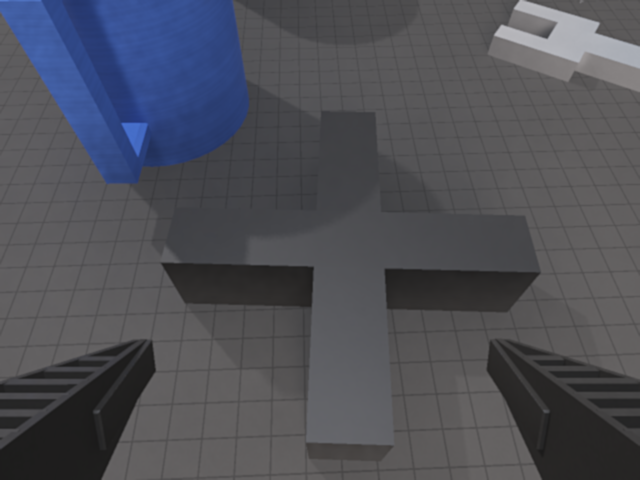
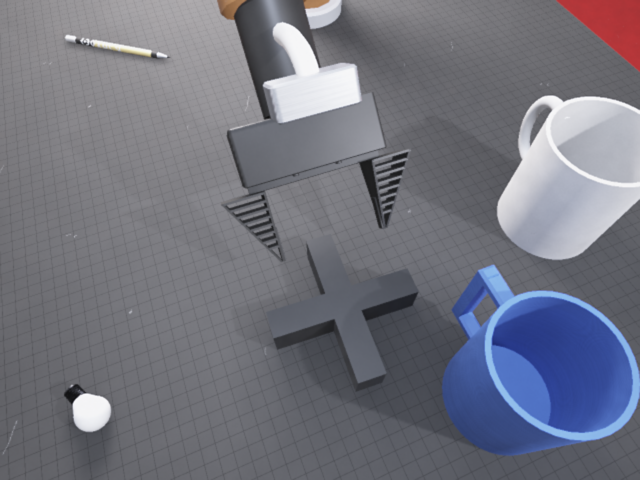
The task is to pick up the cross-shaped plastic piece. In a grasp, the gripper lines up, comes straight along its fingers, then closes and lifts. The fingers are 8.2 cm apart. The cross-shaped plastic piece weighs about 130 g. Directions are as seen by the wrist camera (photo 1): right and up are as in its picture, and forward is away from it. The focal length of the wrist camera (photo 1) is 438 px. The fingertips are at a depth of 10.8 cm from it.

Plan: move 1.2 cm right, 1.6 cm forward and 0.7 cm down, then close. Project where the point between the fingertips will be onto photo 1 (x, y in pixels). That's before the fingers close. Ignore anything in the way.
(362, 363)

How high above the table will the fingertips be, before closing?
2.7 cm

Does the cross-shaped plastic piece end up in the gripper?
Yes
